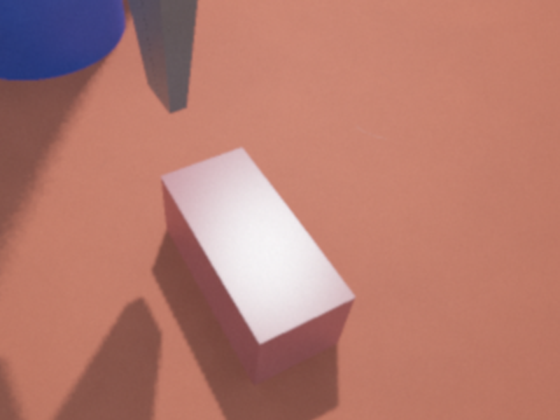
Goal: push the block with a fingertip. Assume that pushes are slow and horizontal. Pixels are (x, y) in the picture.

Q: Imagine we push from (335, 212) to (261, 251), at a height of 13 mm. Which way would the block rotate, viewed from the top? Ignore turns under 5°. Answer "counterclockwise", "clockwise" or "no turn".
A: no turn
